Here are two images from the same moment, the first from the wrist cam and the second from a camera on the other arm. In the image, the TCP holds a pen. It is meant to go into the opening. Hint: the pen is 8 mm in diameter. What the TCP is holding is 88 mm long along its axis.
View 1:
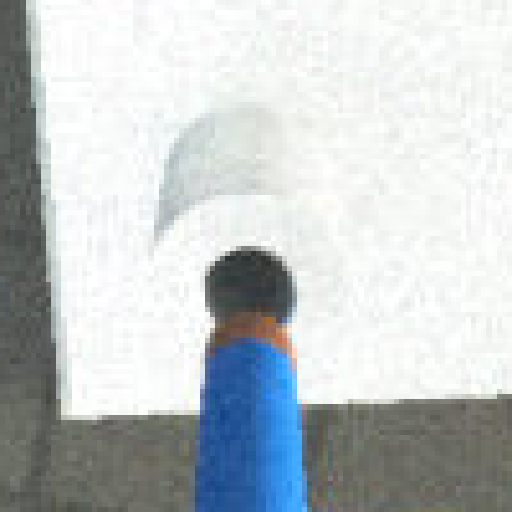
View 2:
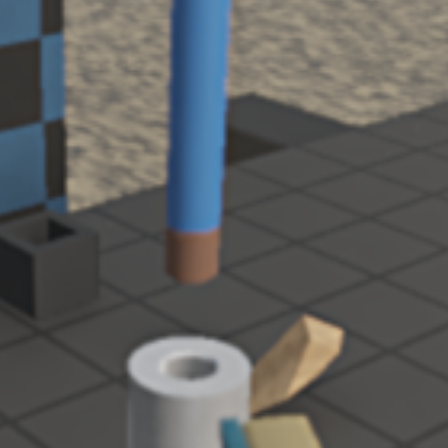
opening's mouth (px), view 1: (247, 294)
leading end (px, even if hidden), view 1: (249, 353)
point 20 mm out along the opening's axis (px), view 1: (247, 358)
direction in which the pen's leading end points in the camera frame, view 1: [0.00, -0.35, 0.94]
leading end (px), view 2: (190, 276)
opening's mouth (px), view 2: (189, 365)
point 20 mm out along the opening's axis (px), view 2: (193, 250)
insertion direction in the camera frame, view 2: [0.01, 0.86, 0.52]
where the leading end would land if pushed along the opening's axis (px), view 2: (187, 367)
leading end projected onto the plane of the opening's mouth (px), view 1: (248, 302)
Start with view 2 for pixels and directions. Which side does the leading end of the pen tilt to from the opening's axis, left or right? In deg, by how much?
0°
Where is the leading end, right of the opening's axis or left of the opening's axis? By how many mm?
left, 0.3 mm
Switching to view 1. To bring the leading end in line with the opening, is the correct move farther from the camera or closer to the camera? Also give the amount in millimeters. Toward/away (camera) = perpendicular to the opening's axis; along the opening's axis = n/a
closer, 0.7 mm
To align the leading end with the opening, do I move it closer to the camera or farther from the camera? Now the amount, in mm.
closer, 0.7 mm
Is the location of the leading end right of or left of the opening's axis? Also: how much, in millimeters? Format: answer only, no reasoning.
right, 0.1 mm
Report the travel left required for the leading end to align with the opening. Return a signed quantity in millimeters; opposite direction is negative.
0.1
